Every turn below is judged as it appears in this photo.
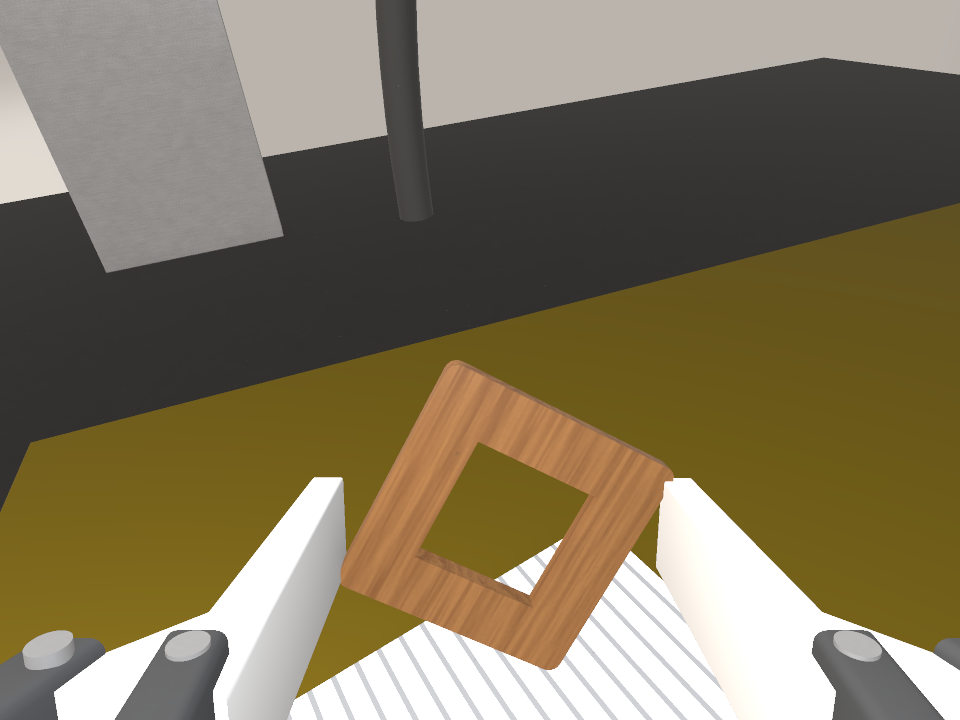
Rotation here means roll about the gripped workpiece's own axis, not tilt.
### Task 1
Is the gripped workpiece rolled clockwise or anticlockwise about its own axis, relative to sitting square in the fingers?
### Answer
Clockwise
